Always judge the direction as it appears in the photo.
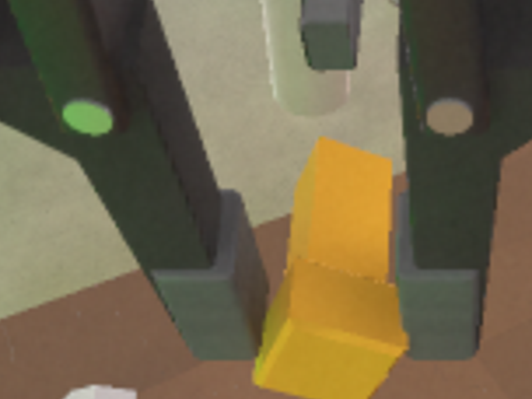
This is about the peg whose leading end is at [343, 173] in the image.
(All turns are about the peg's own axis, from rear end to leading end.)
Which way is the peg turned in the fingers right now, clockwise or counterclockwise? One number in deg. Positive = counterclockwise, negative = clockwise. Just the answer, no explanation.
-25
